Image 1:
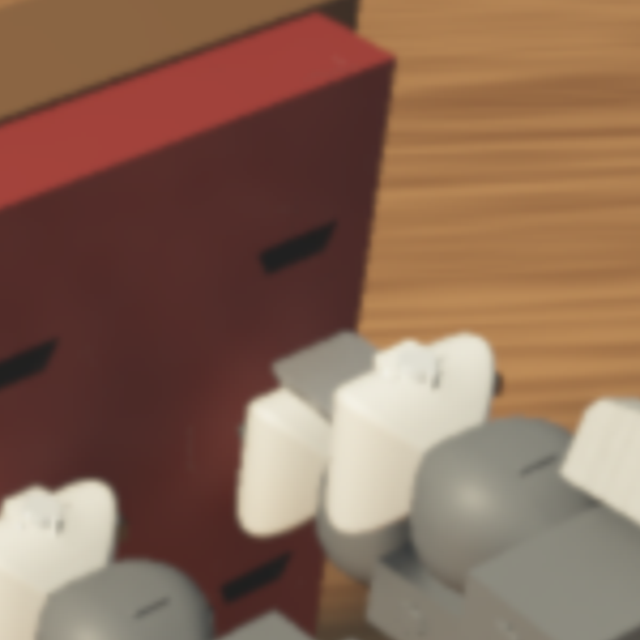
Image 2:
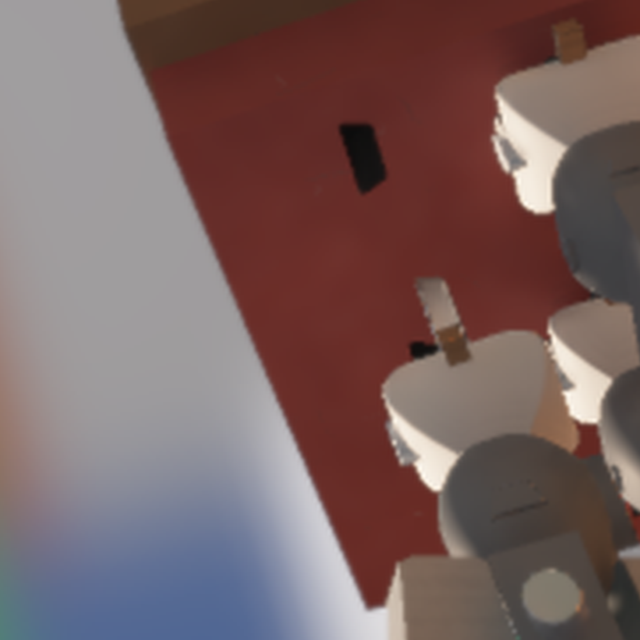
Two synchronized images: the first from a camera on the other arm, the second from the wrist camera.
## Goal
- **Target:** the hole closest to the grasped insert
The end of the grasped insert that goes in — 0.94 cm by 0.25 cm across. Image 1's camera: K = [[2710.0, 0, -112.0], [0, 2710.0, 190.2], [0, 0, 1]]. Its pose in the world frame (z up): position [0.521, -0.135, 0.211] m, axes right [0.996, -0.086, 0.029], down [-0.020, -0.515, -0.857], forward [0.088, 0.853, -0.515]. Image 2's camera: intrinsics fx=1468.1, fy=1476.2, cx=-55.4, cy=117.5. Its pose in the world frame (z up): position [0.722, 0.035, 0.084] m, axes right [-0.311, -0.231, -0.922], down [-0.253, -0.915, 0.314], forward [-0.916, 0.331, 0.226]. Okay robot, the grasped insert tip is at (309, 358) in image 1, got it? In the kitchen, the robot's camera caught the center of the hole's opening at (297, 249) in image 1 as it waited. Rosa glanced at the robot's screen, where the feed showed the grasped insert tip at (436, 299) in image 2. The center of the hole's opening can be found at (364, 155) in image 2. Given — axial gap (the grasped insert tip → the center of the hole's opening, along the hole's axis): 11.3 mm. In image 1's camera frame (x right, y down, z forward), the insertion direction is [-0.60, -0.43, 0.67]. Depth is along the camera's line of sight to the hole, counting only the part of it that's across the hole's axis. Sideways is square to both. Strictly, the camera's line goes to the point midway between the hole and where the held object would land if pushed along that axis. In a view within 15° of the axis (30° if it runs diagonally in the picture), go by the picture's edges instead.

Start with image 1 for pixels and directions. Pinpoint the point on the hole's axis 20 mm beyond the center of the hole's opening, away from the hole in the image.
(461, 351)
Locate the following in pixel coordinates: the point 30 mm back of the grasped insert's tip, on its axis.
(558, 546)
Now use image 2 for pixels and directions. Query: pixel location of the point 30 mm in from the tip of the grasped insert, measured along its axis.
(554, 596)
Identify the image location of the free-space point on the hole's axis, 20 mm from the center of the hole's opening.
(423, 311)
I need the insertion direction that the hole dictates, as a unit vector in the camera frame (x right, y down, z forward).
[-0.03, -0.64, 0.77]
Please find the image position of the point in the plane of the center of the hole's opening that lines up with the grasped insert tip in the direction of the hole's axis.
(404, 215)
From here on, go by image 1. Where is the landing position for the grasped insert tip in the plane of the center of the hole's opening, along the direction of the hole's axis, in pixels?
(219, 299)
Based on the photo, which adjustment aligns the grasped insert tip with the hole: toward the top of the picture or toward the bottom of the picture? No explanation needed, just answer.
up
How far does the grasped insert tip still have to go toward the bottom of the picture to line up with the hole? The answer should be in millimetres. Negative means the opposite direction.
-8
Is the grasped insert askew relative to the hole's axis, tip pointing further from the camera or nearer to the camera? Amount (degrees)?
further, 2.9°
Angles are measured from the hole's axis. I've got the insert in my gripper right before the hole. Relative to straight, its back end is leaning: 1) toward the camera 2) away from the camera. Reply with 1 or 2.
1
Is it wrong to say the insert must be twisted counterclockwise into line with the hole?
Yes
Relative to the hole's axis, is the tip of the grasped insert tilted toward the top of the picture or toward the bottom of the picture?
up
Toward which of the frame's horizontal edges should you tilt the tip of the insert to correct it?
Toward the bottom edge
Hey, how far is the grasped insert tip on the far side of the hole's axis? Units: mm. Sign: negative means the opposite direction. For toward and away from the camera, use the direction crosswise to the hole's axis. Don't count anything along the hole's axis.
-6
